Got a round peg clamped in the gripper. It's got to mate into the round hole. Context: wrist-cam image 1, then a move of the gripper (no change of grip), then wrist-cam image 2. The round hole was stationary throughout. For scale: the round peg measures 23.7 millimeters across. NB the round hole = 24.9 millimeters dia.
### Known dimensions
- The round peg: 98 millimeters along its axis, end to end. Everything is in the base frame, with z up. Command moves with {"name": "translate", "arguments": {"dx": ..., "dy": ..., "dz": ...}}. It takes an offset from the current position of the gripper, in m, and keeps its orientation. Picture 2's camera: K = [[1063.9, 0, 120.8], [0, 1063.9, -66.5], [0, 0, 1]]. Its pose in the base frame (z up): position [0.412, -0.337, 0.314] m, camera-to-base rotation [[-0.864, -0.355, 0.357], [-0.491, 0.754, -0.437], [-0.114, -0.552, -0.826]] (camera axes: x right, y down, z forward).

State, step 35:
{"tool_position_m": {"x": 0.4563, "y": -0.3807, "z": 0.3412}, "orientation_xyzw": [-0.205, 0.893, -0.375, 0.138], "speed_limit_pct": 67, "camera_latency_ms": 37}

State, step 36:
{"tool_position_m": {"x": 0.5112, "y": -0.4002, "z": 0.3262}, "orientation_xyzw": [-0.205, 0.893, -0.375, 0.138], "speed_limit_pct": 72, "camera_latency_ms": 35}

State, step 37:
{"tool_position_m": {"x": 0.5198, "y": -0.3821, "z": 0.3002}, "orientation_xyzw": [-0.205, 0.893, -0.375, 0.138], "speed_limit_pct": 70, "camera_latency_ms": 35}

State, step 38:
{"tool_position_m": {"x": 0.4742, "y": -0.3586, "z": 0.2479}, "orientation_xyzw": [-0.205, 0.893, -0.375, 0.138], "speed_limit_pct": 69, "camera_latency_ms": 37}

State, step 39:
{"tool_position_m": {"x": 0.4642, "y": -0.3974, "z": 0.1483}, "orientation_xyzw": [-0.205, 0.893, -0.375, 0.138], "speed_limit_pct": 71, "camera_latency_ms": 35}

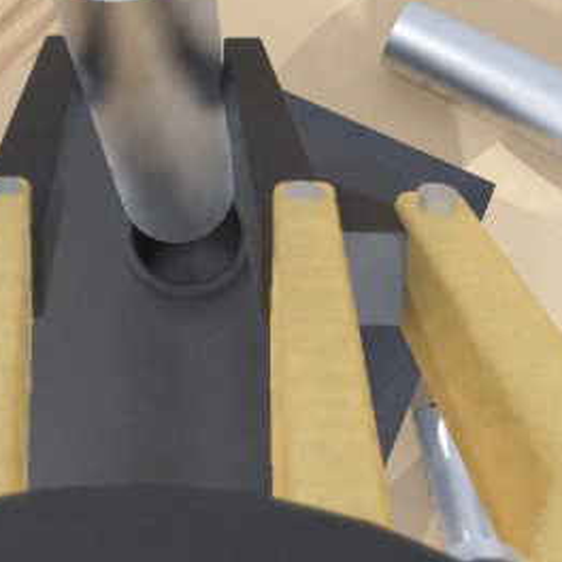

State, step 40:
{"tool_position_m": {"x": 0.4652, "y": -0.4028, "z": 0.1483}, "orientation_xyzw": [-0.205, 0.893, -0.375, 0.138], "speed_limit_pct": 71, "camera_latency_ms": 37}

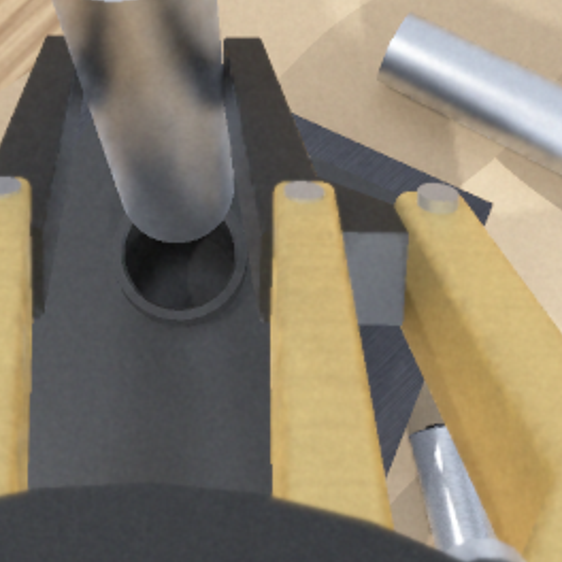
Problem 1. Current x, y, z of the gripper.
{"x": 0.4652, "y": -0.4028, "z": 0.1483}

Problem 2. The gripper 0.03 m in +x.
{"name": "translate", "arguments": {"dx": 0.0300, "dy": 0.0000, "dz": 0.0000}}
